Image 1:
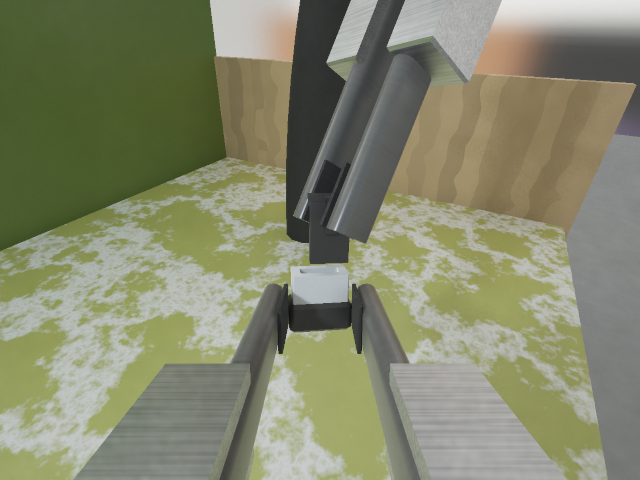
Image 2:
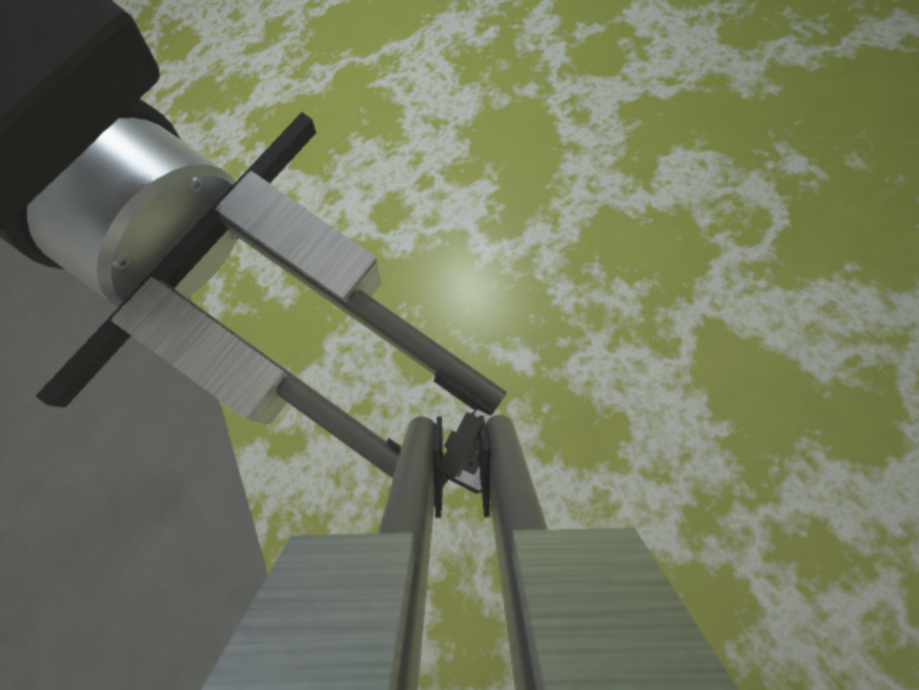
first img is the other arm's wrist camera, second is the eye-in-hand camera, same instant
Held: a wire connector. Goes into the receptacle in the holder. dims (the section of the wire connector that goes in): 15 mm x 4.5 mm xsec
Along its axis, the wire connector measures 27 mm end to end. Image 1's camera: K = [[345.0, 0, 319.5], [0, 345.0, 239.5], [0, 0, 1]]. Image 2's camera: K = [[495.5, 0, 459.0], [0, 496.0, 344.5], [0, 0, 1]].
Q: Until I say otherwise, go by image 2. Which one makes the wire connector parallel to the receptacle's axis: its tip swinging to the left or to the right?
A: Left
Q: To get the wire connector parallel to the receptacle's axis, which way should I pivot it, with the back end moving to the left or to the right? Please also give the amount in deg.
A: Right, 3°
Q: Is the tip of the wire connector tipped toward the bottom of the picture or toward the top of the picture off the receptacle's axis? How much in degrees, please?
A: Down, 2°
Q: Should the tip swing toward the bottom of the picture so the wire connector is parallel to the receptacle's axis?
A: No
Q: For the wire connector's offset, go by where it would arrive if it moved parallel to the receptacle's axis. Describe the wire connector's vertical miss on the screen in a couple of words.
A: Too far down
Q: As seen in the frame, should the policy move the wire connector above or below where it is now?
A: Above
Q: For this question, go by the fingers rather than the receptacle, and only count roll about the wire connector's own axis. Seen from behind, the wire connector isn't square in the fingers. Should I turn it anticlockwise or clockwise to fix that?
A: anticlockwise
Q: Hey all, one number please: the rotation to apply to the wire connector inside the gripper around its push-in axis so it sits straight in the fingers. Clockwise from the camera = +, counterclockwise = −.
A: -29°
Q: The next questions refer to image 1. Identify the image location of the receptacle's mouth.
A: (319,270)
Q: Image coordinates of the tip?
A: (328,261)
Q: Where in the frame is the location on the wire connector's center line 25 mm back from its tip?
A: (330,198)
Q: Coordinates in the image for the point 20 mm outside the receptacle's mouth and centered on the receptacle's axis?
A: (319,222)
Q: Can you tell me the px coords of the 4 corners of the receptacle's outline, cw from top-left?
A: (299,269), (337,267), (339,271), (300,273)
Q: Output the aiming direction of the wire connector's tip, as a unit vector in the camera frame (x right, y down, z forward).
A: [-0.02, 0.94, 0.33]
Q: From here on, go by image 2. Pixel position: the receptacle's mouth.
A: (478,449)
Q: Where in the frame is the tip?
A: (463,452)
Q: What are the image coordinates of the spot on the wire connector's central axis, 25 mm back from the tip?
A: (460,444)
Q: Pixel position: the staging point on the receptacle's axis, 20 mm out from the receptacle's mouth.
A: (482,445)
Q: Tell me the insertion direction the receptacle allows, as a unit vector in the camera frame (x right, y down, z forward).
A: [-0.02, 0.26, 0.97]
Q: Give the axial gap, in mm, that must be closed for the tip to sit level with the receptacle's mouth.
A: 4.9 mm
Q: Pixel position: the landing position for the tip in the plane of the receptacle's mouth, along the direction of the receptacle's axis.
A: (463,452)
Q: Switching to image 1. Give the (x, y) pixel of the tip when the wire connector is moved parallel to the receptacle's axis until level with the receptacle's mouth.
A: (328,273)
